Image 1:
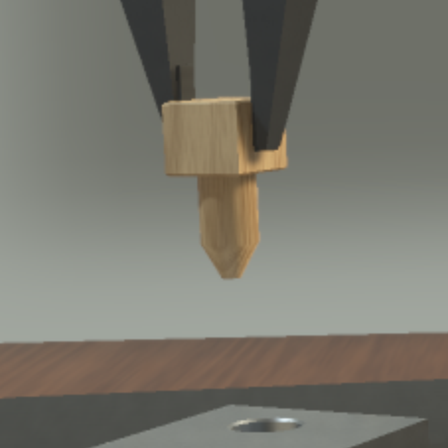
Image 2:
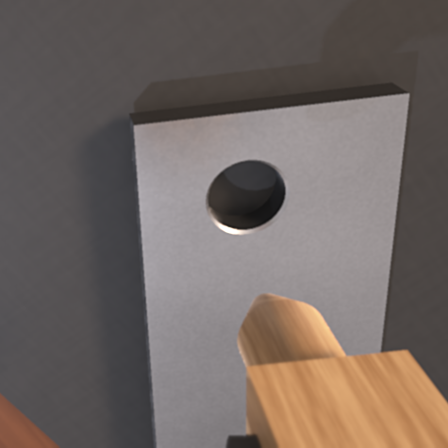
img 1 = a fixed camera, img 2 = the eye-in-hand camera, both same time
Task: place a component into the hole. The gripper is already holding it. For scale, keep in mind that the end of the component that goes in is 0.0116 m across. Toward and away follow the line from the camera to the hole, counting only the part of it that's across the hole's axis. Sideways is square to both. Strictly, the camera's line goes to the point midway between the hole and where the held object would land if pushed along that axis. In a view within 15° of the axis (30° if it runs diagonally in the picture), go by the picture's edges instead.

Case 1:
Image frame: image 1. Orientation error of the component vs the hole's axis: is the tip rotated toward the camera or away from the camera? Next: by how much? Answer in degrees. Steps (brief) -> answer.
If it were straight, the component would be seen about 83° from end-on
It's seen about 83° from end-on
Its rear end leans 83 - 83 = 0°
So: 0 degrees
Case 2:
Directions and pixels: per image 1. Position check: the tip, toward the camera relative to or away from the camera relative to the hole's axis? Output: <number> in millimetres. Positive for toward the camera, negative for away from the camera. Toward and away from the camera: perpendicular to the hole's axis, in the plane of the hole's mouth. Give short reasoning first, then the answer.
Image 1: tip at [231, 277], hole at [266, 425]
Image 2: tip at [264, 304], hole at [247, 198]
Let g be the gap along the axis, d the offset away from image 1's camera, and s the offset to the right in image 1
s ≈ -5.5 mm
In image 1 it looks 28.9 mm out along the axis: 0.98 g + 0.18 d = 28.9
In image 2 it looks 14.1 mm out along the axis: 0.53 g - 0.84 d - 0.1 s = 14.1
Solving: g = 29.1 mm, d = 2.2 mm
So: -2.2
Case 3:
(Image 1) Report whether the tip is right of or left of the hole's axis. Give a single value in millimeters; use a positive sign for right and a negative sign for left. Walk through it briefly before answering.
Tip at [231, 277], hole at [266, 425]
Gap along the axis ≈ 29.0 mm
Pushed straight in, it lands at [238, 424]
Its miss has a component of 27.8 px left
Scale that way ≈ 5.1 px/mm
Offset = 27.8 / 5.1 = 5.5 mm
So: -5.5
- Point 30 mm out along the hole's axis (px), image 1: [259, 272]
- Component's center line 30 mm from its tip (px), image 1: [224, 124]
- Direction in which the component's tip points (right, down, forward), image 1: [0.04, 1.00, 0.08]
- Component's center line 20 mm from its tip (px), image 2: [318, 410]
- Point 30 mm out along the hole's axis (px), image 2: [309, 297]
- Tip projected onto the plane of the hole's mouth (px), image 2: [215, 207]
